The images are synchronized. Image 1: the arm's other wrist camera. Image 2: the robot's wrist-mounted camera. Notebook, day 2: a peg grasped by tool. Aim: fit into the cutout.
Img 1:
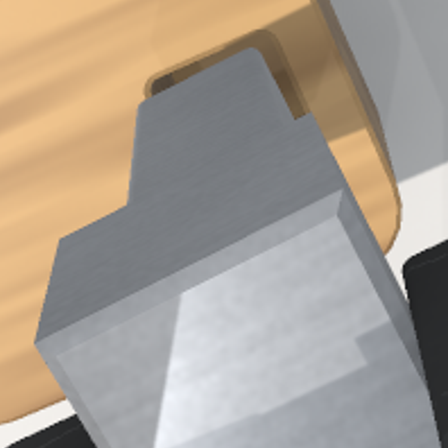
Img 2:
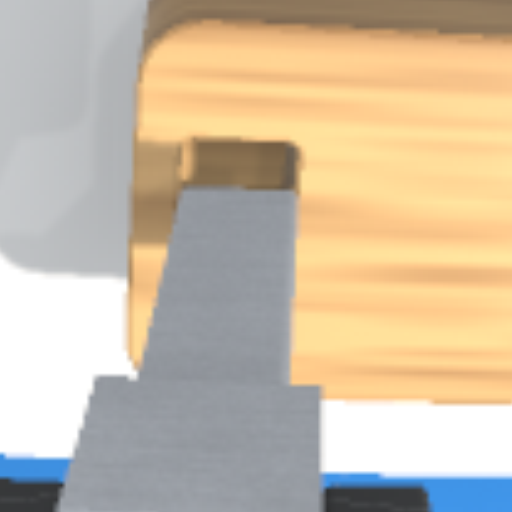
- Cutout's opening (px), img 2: [236, 194]
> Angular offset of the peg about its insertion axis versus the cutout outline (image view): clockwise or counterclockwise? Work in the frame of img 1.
counterclockwise
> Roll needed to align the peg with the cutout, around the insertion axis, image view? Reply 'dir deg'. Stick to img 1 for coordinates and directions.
cw 3
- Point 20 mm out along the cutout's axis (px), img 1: [228, 165]
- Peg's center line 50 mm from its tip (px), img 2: [208, 458]
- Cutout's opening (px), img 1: [234, 117]
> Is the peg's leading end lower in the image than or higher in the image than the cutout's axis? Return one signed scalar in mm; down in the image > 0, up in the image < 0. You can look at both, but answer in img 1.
-1
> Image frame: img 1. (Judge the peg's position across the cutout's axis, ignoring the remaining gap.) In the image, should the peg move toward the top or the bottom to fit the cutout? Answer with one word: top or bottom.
bottom
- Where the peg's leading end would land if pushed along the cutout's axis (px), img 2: [236, 202]
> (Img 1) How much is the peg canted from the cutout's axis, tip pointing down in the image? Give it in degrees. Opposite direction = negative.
1
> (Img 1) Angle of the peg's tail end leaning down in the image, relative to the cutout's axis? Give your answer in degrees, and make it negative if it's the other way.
-1
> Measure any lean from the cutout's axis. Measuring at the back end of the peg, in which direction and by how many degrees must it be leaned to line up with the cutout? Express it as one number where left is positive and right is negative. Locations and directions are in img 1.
+4°
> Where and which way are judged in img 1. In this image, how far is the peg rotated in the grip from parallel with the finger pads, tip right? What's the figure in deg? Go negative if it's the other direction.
-4
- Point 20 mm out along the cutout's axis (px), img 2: [239, 260]
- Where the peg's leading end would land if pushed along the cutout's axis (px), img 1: [229, 108]
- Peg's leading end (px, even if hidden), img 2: [238, 239]
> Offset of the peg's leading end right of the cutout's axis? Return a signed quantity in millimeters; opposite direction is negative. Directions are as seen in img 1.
-1
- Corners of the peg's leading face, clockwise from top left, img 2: [186, 189], [292, 194], [288, 287], [185, 282]
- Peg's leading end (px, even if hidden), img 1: [225, 133]
